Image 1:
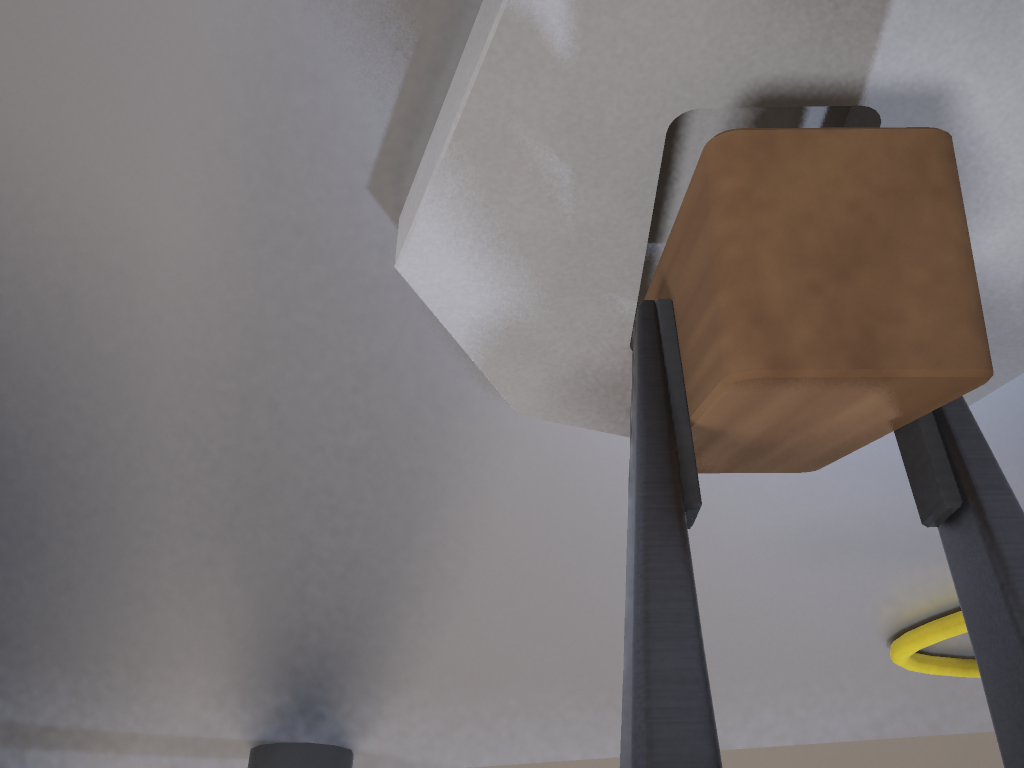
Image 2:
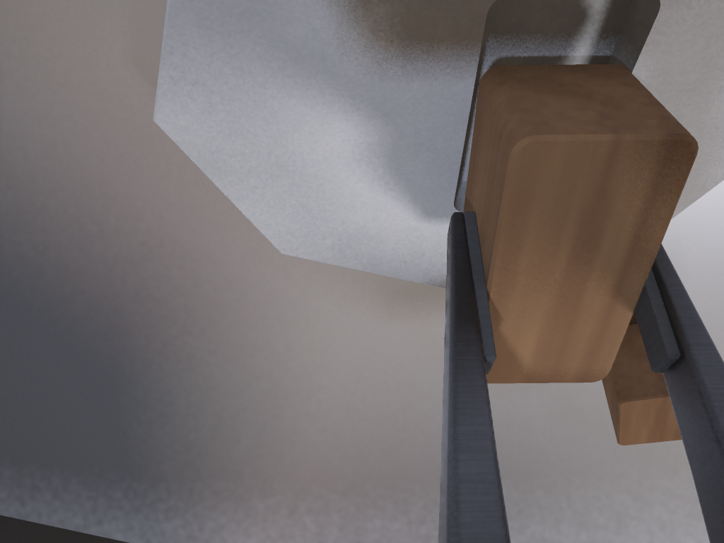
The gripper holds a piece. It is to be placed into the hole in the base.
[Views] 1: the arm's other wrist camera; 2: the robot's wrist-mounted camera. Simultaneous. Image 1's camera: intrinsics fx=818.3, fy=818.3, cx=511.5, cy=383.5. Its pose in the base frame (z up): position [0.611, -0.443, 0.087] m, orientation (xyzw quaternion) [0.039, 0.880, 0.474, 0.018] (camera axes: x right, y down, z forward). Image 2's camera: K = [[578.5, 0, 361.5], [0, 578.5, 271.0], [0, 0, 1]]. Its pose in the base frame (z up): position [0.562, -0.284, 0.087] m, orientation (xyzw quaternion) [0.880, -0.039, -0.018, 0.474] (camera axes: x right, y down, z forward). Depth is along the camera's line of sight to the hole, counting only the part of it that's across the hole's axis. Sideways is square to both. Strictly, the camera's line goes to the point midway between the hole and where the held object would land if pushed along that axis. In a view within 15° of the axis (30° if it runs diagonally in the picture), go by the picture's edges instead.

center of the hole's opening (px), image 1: (735, 253)
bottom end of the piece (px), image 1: (763, 238)
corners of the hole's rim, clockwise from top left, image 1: (670, 109), (890, 105), (780, 354), (627, 356)
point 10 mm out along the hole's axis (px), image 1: (747, 310)
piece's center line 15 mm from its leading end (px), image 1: (775, 355)
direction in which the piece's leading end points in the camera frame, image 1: [0.00, -0.96, 0.28]
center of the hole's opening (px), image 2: (538, 124)
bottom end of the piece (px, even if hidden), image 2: (530, 193)
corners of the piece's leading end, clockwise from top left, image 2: (483, 67), (629, 66), (565, 288), (455, 289)
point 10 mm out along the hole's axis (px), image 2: (548, 166)
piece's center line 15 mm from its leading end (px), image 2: (551, 243)
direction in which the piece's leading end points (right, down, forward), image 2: [-0.01, -0.64, 0.77]
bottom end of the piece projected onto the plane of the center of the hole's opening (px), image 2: (524, 165)
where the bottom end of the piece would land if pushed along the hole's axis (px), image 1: (754, 198)

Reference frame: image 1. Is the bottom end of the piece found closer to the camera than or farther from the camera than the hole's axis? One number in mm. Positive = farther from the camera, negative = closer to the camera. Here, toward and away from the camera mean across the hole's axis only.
-9.6

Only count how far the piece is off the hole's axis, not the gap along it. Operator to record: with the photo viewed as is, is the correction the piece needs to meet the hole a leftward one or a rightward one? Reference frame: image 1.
Leftward

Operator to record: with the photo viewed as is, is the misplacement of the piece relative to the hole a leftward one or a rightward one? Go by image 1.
Rightward

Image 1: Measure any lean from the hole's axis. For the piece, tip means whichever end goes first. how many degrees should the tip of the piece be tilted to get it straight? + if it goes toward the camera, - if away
-16°

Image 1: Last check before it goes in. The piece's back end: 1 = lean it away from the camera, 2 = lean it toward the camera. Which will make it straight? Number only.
2

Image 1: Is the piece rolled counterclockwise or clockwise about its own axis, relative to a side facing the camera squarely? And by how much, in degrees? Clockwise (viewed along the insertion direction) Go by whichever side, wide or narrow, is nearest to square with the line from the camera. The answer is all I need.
18° clockwise

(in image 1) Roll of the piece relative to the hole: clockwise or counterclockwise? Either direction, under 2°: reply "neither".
neither

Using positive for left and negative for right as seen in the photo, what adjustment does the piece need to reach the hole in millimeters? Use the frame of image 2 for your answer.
-4.0 mm

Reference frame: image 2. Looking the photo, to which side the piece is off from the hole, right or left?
Left
